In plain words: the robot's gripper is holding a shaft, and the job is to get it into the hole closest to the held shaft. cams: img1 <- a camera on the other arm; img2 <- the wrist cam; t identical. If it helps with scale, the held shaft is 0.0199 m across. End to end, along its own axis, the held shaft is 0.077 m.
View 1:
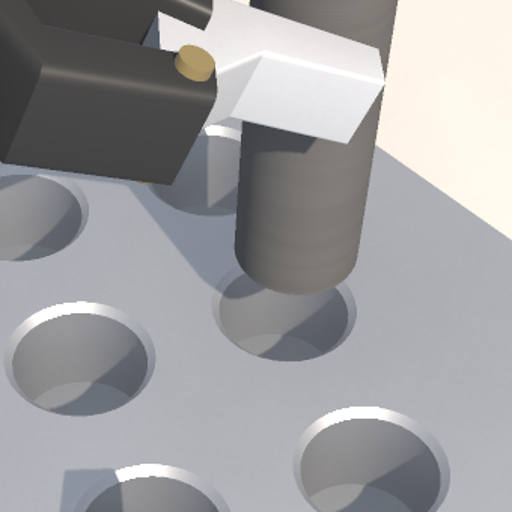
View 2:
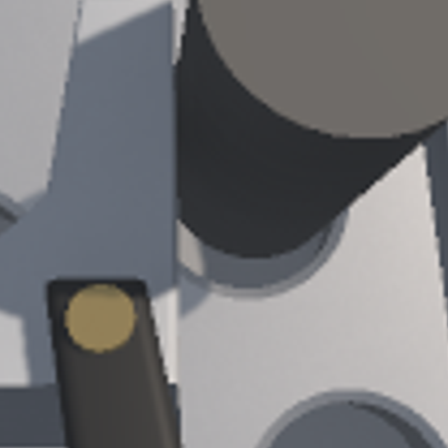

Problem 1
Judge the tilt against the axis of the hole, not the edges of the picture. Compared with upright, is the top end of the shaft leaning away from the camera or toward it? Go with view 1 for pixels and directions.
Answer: toward
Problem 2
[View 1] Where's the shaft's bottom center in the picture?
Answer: (296, 248)
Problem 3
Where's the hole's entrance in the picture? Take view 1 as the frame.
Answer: (284, 306)
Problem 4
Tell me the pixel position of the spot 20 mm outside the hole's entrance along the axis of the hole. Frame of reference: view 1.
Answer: (294, 219)
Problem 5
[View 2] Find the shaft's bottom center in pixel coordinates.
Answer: (252, 163)
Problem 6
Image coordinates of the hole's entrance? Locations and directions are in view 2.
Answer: (245, 190)
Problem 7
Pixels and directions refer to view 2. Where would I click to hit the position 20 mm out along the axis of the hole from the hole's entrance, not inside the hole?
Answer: (253, 162)
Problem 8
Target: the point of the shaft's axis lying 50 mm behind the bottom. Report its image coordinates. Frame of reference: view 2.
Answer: (307, 66)
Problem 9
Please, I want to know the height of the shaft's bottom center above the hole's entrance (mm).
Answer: 14 mm
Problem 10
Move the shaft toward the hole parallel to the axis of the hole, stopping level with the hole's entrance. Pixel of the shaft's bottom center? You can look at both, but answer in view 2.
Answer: (247, 183)
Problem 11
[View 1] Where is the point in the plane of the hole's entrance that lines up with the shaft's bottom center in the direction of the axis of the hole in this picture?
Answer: (289, 307)
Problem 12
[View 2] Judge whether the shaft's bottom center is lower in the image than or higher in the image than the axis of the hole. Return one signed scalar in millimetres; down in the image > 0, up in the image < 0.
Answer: -1
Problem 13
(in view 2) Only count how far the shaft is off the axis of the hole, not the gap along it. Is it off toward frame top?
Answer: Yes
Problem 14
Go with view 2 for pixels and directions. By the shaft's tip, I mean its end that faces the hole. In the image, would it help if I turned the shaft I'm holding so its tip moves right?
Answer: Yes
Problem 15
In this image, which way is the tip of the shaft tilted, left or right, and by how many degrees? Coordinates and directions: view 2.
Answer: Left, 2 degrees
